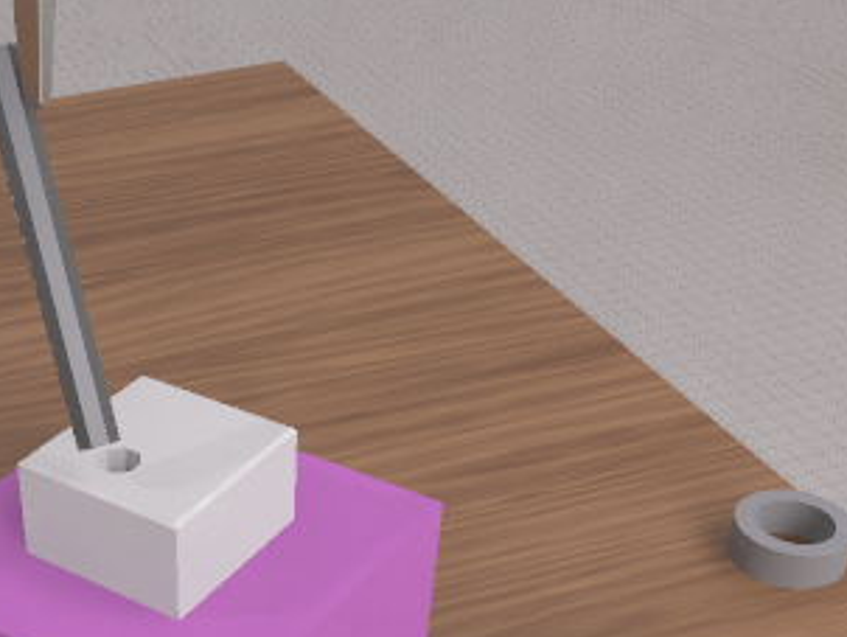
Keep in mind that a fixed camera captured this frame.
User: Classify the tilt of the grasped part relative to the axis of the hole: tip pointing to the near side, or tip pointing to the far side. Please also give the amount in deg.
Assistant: Near side, 27°
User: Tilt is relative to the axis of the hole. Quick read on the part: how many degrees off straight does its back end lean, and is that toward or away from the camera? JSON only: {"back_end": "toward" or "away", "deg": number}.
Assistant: {"back_end": "away", "deg": 27}
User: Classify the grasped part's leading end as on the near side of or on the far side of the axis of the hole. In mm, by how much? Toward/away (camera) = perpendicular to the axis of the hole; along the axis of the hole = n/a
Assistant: Near side, 9.7 mm
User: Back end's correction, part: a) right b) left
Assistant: a
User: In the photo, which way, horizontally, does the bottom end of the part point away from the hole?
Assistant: Right
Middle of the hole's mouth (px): [118, 460]
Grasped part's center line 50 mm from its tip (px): [42, 228]
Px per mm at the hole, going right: 4.1
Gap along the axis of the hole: 11.0 mm
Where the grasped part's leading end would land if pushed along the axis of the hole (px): [101, 484]
